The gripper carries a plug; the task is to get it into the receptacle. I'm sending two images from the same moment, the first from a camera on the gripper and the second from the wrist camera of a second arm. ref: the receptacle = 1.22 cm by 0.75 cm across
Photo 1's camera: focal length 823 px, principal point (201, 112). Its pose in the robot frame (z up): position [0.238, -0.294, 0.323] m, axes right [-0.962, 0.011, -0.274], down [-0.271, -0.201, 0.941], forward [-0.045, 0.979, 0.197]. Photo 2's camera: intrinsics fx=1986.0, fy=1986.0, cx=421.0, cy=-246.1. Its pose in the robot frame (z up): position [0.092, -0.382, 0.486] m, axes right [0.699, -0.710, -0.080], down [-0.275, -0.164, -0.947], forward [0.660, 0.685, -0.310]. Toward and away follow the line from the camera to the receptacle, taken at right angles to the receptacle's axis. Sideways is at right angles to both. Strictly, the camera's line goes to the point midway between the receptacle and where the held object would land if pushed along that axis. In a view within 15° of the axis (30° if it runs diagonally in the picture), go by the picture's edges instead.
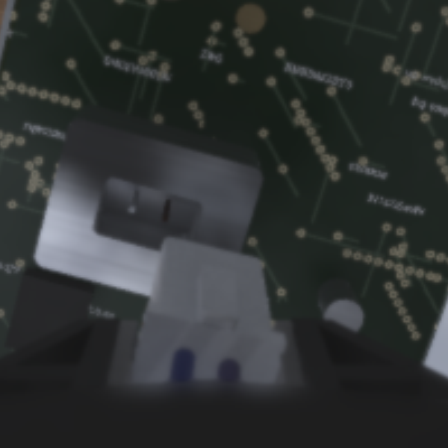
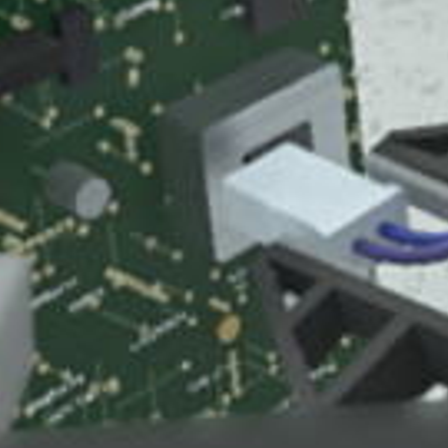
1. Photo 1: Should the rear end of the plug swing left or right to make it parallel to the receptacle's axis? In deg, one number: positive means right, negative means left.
0
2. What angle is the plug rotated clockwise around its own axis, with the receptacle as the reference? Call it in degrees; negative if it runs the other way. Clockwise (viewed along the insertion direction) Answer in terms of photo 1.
-1
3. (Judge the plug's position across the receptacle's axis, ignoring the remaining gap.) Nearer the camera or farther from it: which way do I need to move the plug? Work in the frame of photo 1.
Nearer the camera.
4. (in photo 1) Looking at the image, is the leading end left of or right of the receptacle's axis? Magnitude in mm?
7.6 mm right
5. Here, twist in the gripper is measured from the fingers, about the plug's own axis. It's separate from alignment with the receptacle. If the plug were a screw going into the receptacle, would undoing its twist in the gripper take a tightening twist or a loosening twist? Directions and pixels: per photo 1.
It would take a loosening twist of 14 degrees.
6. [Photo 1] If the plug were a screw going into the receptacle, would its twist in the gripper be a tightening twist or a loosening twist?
It would be a tightening twist of 14 degrees.
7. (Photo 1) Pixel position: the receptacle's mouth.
(147, 218)
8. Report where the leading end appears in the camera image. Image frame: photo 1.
(206, 273)
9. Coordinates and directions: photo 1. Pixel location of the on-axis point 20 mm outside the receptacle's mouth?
(132, 286)
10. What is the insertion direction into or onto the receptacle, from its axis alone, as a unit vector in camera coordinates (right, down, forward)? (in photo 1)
[0.01, -0.20, 0.98]
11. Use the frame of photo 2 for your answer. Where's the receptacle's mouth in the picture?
(279, 161)
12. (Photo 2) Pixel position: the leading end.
(258, 183)
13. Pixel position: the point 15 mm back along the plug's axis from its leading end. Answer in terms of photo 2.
(338, 222)
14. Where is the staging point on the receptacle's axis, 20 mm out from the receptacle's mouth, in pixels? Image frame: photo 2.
(386, 210)
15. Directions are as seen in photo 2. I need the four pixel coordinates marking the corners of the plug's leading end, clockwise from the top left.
(219, 179), (288, 140), (294, 186), (226, 226)
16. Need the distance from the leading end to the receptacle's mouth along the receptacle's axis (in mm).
5.6
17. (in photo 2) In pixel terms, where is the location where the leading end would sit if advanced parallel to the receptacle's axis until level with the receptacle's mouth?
(229, 169)
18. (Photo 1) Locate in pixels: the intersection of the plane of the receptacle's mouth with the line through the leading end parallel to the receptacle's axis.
(206, 255)
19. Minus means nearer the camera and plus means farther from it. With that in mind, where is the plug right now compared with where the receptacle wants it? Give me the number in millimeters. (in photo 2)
-7.7 mm
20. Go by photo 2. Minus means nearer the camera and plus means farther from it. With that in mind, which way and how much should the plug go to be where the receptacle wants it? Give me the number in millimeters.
+7.7 mm
